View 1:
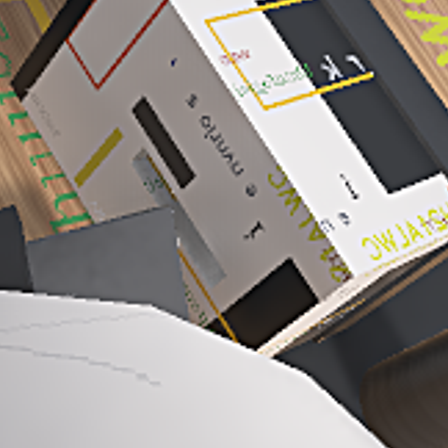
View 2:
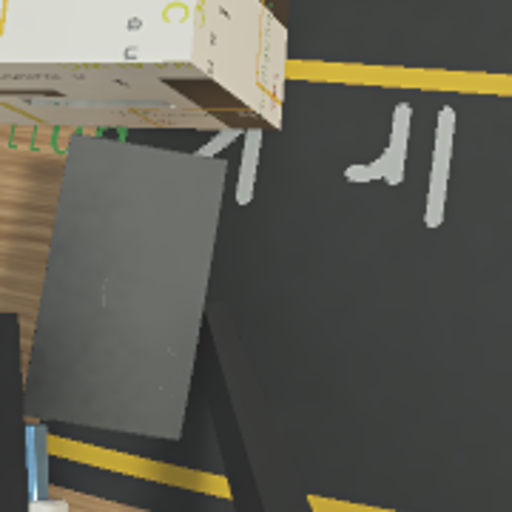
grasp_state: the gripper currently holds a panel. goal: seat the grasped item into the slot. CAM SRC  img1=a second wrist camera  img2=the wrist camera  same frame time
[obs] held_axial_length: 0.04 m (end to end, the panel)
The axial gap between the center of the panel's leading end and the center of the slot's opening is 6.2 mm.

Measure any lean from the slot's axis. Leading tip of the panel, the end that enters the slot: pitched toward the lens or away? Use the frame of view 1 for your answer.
Toward the lens

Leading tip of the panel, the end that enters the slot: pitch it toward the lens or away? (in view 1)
Away

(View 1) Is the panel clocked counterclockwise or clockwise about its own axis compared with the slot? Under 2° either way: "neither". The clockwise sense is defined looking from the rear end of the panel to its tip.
clockwise

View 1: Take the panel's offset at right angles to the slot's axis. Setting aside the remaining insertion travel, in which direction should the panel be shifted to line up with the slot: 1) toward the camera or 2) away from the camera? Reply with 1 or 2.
2

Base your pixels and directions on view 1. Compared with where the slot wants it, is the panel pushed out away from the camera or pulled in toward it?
Pulled in

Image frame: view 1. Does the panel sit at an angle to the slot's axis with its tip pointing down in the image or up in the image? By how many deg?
down, 3.8°
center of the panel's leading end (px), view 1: (177,280)
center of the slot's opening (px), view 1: (177,217)
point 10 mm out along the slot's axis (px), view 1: (129,235)
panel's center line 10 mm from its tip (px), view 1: (125,297)
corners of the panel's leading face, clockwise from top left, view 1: (157,206), (172,206), (196,354), (182,353)
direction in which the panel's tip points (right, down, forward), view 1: [0.81, -0.23, 0.54]
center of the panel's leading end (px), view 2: (148,147)
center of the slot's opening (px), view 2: (94,103)
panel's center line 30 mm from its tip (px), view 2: (111,358)
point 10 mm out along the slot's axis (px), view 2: (86,170)
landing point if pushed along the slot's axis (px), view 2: (153,104)
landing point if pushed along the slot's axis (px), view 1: (206,269)

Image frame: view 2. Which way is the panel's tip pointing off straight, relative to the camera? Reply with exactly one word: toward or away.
toward

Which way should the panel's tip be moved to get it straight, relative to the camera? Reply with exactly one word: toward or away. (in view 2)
away
